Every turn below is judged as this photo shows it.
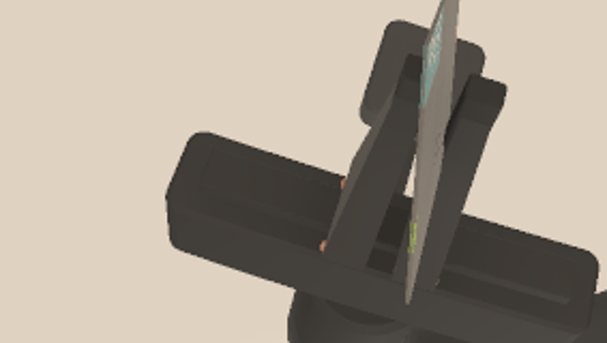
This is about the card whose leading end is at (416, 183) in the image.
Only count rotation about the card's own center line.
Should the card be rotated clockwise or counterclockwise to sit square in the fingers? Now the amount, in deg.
clockwise, 13°
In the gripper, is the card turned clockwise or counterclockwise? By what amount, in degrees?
counterclockwise, 13°
